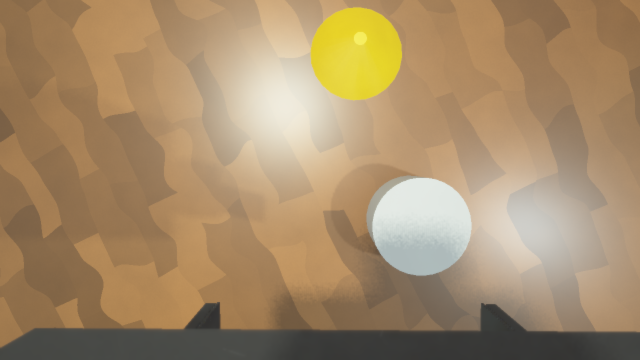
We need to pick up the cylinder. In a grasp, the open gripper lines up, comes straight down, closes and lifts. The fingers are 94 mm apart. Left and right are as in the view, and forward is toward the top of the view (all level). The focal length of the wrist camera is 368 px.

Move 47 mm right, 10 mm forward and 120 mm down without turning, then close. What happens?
It's held firmly, and lifts cleanly.

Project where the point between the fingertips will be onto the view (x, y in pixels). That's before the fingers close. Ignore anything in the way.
[407, 232]

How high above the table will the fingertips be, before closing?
7 mm

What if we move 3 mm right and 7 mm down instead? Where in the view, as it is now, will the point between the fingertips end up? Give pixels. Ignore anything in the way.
[357, 314]

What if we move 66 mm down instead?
[342, 269]
